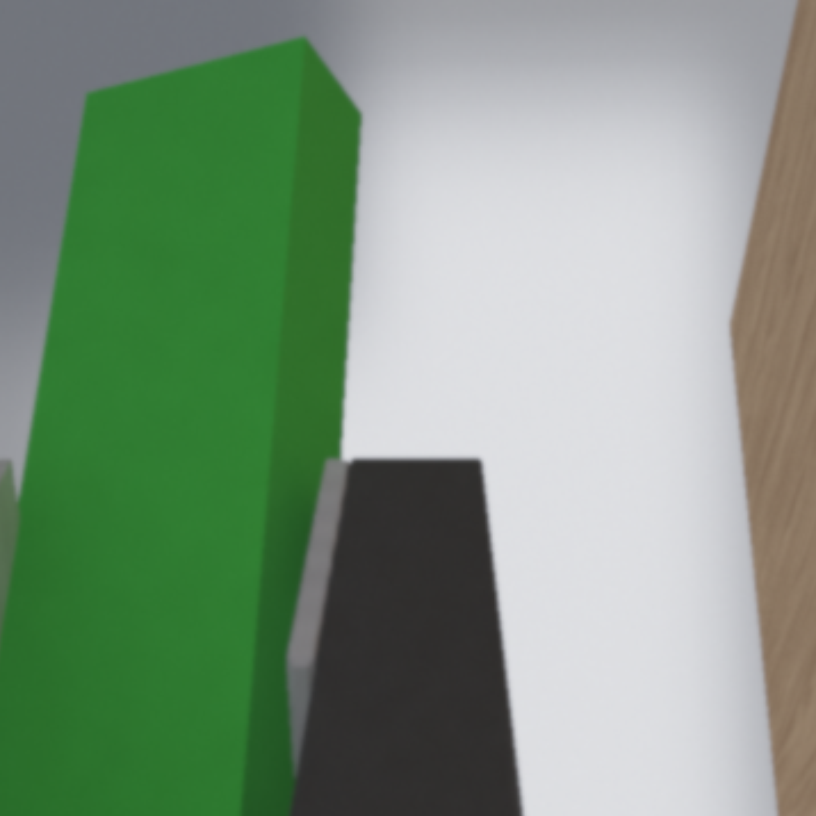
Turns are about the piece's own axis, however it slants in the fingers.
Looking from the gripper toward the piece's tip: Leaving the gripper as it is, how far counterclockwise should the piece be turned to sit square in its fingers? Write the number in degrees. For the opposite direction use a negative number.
-21
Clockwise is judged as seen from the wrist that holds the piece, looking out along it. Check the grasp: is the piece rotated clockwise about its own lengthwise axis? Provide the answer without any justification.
No
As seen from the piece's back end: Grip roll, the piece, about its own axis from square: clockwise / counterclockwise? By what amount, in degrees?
Counterclockwise, 21°
